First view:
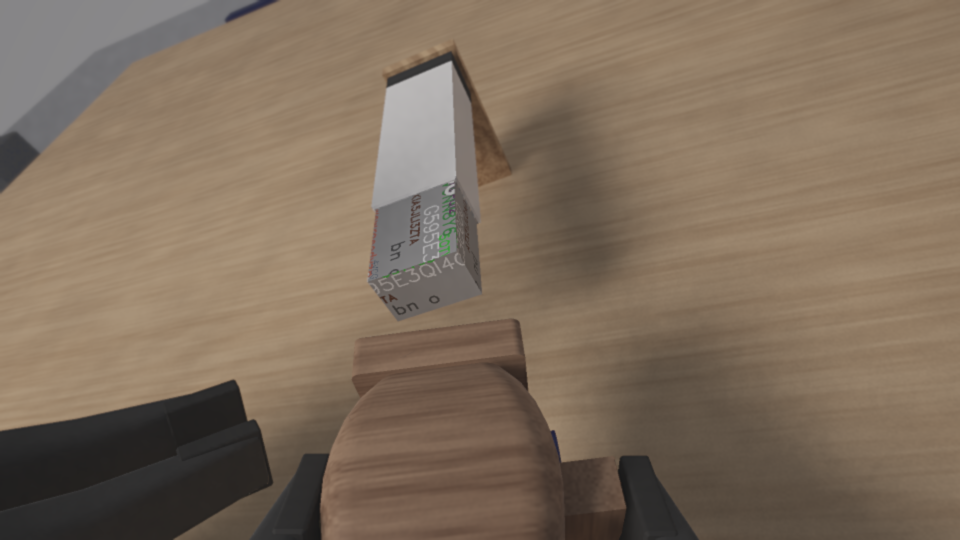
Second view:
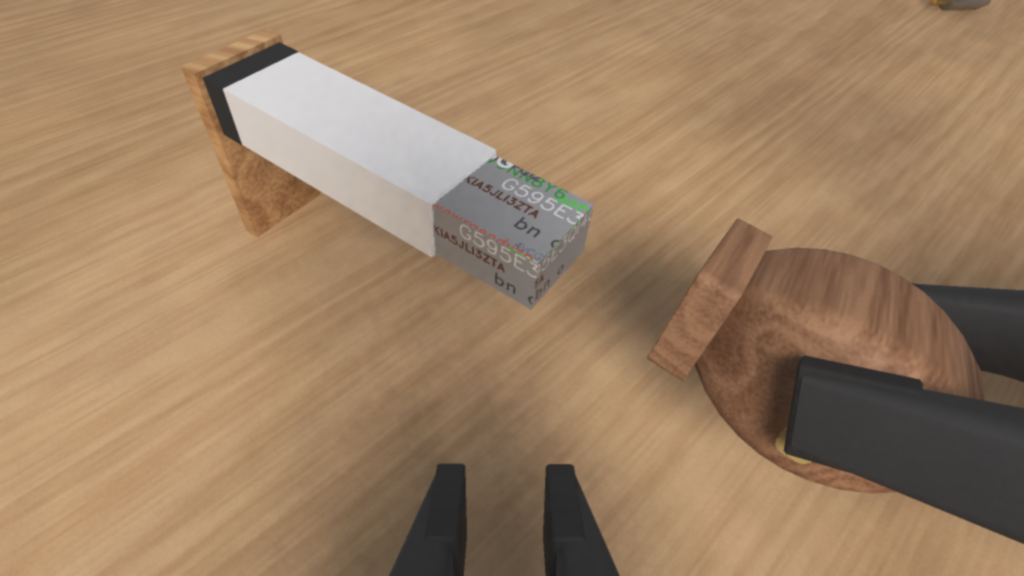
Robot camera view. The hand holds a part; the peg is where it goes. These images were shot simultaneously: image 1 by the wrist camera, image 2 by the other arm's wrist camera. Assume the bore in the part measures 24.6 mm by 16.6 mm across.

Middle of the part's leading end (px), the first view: [445, 363]
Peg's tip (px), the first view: [425, 288]
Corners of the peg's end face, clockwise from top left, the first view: [367, 281], [456, 251], [482, 294], [397, 321]
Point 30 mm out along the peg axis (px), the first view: [423, 385]
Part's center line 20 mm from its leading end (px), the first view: [449, 451]
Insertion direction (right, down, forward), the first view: [-0.06, -0.69, 0.72]
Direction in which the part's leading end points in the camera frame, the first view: [-0.08, -0.73, 0.68]
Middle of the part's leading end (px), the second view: [693, 285]
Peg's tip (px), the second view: [562, 256]
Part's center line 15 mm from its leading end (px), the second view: [755, 321]
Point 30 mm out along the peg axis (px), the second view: [677, 319]
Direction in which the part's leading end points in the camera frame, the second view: [-0.81, -0.52, 0.28]
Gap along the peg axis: 29.3 mm
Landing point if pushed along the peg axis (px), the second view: [580, 227]
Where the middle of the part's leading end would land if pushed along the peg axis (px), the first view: [444, 268]
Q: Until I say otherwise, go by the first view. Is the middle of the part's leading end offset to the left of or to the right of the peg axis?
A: Right
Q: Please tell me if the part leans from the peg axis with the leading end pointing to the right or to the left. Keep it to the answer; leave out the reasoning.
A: Left
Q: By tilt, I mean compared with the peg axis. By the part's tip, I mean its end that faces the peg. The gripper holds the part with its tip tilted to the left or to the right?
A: The tip is tilted to the left.
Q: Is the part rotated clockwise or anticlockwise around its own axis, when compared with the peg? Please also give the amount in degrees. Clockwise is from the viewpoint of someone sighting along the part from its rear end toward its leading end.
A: 16° clockwise
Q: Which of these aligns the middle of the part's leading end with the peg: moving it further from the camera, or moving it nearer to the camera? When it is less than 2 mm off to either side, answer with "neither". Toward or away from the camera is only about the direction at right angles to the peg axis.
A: Further
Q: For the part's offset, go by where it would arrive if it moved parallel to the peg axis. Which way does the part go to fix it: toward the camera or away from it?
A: Away from the camera, 7.0 mm.
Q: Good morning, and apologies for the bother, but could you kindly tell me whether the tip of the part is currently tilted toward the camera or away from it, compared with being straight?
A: Toward
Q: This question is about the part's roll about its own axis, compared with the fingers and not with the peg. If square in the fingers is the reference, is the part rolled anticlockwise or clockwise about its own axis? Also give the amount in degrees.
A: 7° anticlockwise
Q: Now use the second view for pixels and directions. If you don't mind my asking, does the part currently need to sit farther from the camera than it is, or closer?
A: closer
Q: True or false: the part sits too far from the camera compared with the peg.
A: True
